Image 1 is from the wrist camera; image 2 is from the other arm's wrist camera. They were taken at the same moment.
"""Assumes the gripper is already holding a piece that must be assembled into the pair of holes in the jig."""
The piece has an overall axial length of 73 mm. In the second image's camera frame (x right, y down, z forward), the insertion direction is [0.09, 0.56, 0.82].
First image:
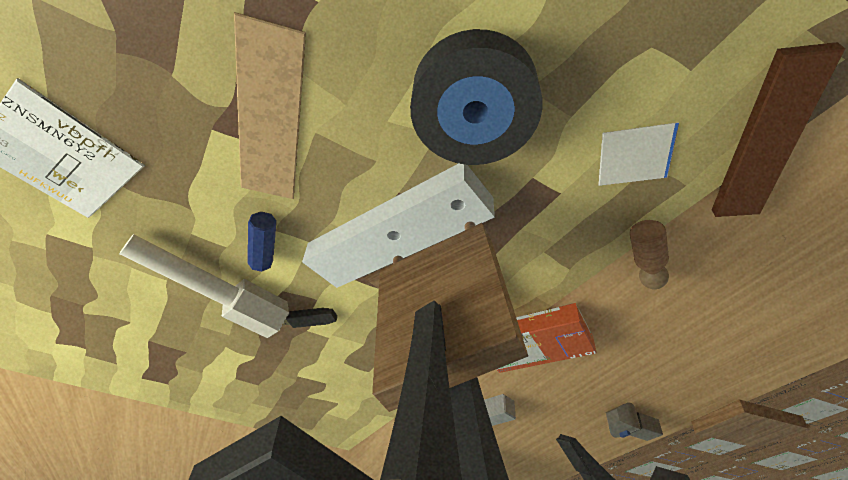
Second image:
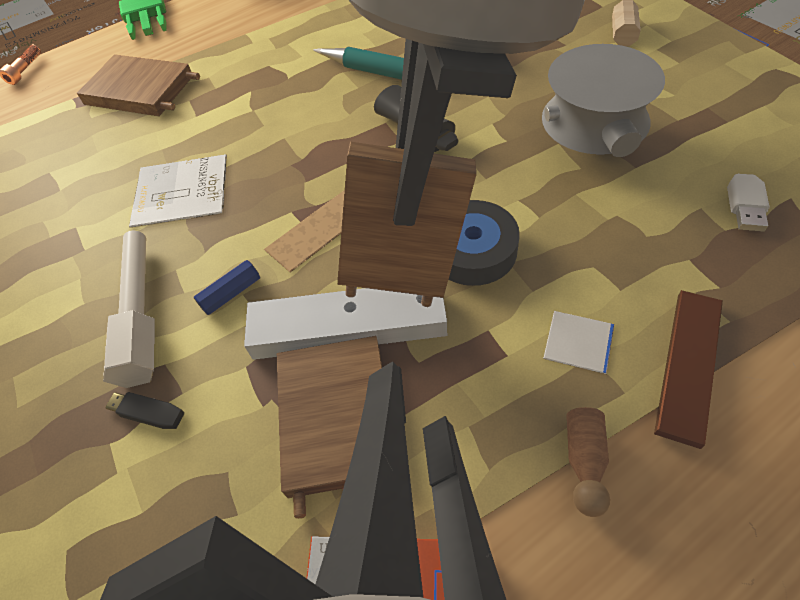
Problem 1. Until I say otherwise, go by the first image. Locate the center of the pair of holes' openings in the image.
[424, 221]

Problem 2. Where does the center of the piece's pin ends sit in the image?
[433, 242]

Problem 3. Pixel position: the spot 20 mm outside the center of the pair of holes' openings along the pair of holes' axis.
[422, 256]

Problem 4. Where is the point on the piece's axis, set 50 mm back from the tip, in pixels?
[442, 323]

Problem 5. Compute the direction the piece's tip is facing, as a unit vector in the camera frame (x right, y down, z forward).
[-0.06, -0.52, 0.85]

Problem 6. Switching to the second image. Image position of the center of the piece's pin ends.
[388, 299]

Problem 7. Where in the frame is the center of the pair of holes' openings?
[386, 302]

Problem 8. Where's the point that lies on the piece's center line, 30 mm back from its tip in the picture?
[397, 248]

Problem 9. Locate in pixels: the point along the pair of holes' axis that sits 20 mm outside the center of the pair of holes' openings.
[381, 276]

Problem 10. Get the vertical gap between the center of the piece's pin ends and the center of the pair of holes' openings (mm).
9.5 mm

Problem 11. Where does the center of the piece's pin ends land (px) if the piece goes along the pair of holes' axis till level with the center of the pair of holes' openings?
[390, 311]

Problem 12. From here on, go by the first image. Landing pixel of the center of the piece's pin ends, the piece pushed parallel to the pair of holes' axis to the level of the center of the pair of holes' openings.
[434, 226]

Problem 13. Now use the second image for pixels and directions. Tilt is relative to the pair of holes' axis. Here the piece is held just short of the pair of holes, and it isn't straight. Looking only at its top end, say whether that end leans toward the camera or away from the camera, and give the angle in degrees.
Away from the camera, 8.2°

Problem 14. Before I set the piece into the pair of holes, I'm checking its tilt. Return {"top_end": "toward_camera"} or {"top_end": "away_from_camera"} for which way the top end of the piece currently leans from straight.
{"top_end": "away_from_camera"}

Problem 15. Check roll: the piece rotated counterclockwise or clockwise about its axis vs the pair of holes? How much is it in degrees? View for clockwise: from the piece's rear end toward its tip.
Clockwise, 7.9°

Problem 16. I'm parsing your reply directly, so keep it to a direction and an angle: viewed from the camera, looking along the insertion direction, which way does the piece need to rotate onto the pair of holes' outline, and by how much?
counterclockwise 7.9°

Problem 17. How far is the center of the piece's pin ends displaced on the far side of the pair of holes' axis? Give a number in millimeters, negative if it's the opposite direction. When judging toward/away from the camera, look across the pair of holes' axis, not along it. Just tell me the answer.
-5.2

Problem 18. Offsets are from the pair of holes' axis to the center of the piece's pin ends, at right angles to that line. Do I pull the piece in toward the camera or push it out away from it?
Push it out away from the camera, 5.2 mm.

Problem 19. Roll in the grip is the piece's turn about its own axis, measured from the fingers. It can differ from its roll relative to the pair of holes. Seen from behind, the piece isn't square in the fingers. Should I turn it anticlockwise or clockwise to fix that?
anticlockwise

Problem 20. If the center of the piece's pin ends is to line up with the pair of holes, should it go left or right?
Left

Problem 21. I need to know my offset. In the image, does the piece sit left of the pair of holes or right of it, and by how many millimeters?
Right of it, 1.2 mm

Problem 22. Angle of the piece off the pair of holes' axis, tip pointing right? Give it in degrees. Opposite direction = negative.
-14.1

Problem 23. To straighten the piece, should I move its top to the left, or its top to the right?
Top to the left
